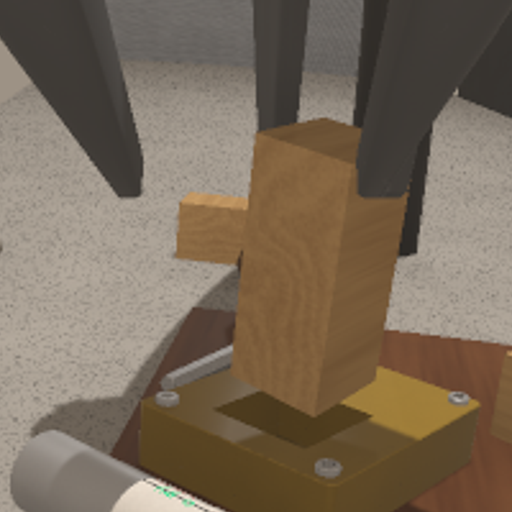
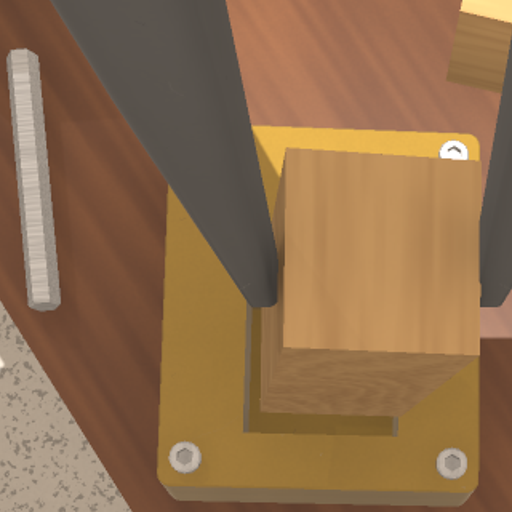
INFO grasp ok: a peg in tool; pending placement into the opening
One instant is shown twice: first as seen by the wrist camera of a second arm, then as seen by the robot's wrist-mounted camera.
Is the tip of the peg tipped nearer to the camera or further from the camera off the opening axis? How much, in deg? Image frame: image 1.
further, 8°
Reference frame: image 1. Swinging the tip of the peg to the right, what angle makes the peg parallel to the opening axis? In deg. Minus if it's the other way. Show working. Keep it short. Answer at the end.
Tip at (303, 377)
50 mm back along its center line: (329, 193)
If it were straight, that would be at (324, 185)
The difference has a component of 6.0 px to the right
At about 4.22 px/mm, that's 6.0 / 4.22 = 1.4 mm
Its upper end leans asin(1.4 / 50) = 2° that way, so its tip points to the left
Answer: 2
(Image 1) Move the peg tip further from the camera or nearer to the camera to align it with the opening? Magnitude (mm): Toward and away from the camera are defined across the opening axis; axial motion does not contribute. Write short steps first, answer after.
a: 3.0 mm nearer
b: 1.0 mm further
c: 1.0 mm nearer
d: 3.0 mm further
Image 1: tip at (303, 377), opening at (293, 412)
Image 2: tip at (332, 344), opening at (322, 359)
Let g be the gap along the axis, d the offset away from image 1's camera, and s the offset to the right in image 1
s ≈ 1.5 mm
In image 1 it looks 9.2 mm out along the axis: 0.92 g + 0.4 d = 9.2
In image 2 it looks 2.9 mm out along the axis: 0.28 g + 0.8 d + 0.54 s = 2.9
Solving: g = 10.5 mm, d = -1.0 mm
Answer: b
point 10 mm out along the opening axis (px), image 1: (297, 377)
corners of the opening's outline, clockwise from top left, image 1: (211, 409), (283, 381), (373, 415), (305, 449)
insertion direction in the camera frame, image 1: [-0.08, 0.92, 0.39]
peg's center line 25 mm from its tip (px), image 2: (348, 315)
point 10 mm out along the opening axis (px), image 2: (322, 344)
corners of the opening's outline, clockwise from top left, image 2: (247, 282), (399, 287), (397, 436), (242, 432)
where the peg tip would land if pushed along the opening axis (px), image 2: (331, 359)
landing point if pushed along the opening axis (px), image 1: (299, 415)
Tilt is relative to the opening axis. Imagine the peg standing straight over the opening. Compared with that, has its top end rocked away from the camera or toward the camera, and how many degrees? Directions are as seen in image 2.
Toward the camera, 6 degrees.
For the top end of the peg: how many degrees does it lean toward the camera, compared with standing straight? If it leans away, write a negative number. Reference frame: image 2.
+6°
